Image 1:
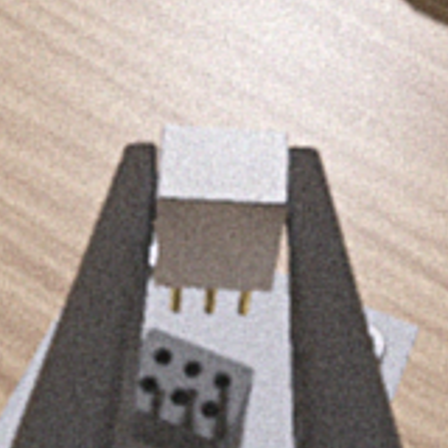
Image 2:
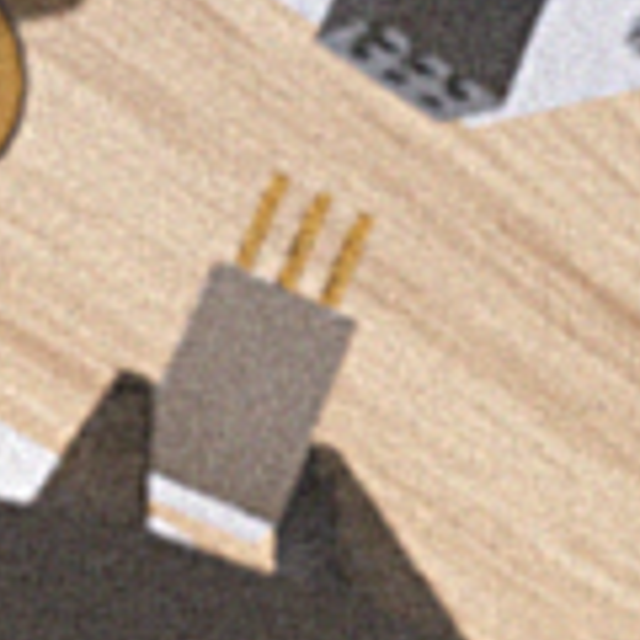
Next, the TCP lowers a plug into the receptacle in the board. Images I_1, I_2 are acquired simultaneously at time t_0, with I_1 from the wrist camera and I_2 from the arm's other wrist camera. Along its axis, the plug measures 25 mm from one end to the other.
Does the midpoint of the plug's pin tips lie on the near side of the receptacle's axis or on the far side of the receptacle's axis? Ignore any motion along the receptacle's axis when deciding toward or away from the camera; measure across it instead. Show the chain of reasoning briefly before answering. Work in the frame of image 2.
Image 2: tip at (320, 201), receptacle at (408, 74)
Image 1: tip at (209, 293), receptacle at (185, 383)
Let g be the gap along the axis, d the offset away from image 2's camera, and s the offset to the right in image 2
s ≈ -2.4 mm
In image 2 it looks 11.2 mm out along the axis: 0.92 g + 0.39 d = 11.2
In image 1 it looks 9.3 mm out along the axis: 0.4 g + 0.91 d - 0.12 s = 9.3
Solving: g = 9.8 mm, d = 5.6 mm
=> far side
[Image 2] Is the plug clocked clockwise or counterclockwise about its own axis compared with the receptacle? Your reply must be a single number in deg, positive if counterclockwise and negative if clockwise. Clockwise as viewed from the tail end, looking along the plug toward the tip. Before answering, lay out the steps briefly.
Across its tip, its midline runs from (272, 180) to (368, 223)
Matched to the receptacle, that would run from (279, 176) to (360, 227)
So it's rolled about 22° counterclockwise
=> 22
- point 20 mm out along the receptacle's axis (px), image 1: (193, 298)
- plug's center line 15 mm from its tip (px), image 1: (218, 221)
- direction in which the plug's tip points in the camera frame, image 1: [-0.11, 0.57, 0.81]
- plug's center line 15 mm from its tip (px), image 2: (245, 380)
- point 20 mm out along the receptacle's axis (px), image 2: (308, 314)
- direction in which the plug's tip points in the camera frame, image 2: [0.38, -0.90, 0.22]
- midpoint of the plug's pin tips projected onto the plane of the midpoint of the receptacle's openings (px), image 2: (368, 88)
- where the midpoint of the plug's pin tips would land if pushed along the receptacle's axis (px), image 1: (205, 334)
